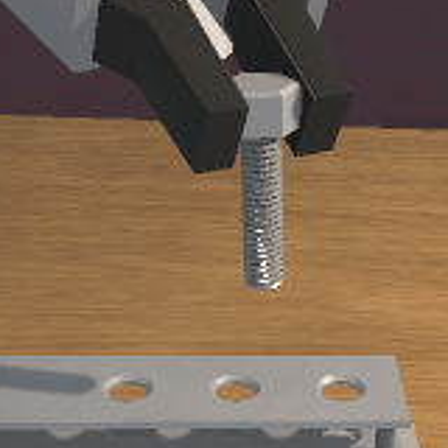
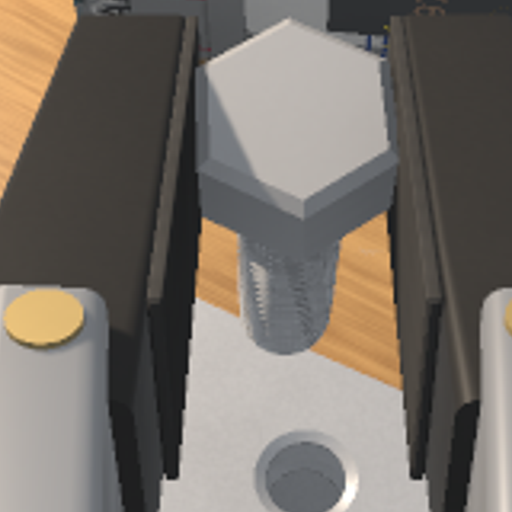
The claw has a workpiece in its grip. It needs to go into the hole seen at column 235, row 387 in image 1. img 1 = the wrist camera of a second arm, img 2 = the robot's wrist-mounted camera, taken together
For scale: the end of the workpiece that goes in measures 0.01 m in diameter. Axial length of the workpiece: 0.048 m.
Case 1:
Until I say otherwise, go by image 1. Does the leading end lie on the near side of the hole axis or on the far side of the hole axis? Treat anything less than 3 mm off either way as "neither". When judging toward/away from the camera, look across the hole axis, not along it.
near side

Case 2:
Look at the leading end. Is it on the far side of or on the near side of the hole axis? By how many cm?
near side, 0.73 cm

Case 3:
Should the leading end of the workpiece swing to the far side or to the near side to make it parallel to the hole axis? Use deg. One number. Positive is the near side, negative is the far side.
-1

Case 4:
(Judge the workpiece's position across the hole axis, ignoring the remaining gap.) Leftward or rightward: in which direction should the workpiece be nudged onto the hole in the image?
Leftward

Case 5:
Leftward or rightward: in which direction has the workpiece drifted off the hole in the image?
Rightward

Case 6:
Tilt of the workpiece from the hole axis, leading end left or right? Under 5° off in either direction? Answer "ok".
ok

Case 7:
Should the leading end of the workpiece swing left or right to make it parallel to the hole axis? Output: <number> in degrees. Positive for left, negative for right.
2
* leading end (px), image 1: (264, 281)
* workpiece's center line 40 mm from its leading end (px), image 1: (260, 117)
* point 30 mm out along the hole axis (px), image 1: (235, 285)
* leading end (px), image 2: (284, 315)
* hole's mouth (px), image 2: (305, 477)
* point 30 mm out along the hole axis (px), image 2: (310, 411)
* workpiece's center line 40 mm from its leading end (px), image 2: (293, 153)
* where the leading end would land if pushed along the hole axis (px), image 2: (284, 408)
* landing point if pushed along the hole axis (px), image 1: (261, 402)

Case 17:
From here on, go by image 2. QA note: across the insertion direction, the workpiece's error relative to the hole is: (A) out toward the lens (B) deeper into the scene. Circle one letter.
B

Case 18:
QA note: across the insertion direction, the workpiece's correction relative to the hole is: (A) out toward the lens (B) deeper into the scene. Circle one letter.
A
